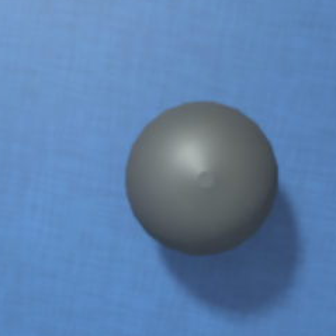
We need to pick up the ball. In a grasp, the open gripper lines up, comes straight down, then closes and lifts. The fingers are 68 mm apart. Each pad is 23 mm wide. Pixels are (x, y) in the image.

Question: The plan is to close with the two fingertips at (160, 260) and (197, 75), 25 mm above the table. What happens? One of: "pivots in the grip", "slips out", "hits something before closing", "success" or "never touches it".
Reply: success
